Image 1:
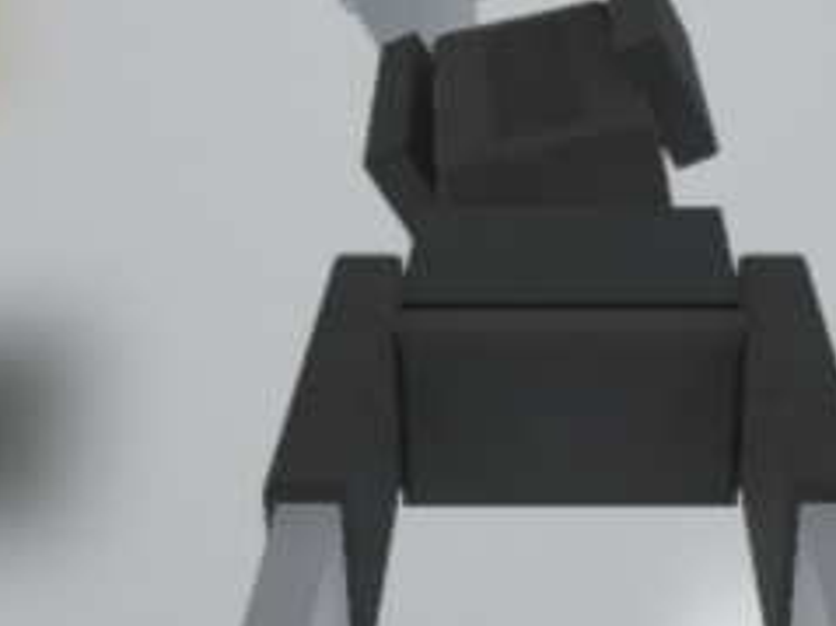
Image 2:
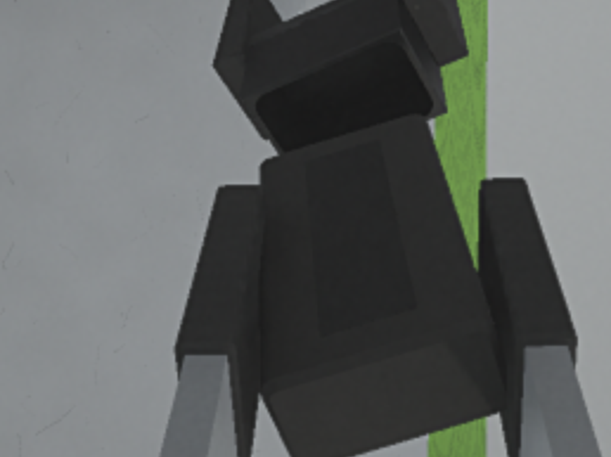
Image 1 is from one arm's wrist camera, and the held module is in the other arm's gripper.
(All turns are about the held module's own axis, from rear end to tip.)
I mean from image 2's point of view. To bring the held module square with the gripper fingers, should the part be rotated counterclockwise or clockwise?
clockwise
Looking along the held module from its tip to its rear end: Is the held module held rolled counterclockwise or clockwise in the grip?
clockwise
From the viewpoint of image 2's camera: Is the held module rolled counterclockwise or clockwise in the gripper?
counterclockwise
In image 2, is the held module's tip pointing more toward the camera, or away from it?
away
